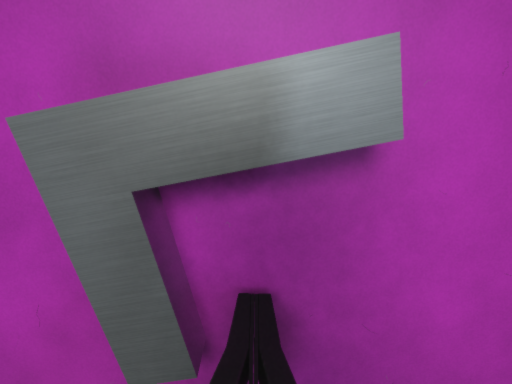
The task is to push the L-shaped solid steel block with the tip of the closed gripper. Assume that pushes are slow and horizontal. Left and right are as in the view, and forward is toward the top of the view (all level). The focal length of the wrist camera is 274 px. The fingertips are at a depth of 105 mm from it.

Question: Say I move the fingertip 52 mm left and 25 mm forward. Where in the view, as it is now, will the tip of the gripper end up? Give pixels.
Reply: [109, 249]

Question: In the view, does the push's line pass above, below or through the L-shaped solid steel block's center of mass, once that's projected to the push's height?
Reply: Below it

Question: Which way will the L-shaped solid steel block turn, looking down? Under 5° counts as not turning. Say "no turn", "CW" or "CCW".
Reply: CW

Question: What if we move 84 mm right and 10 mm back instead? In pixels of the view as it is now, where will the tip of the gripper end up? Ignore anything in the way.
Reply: [468, 328]
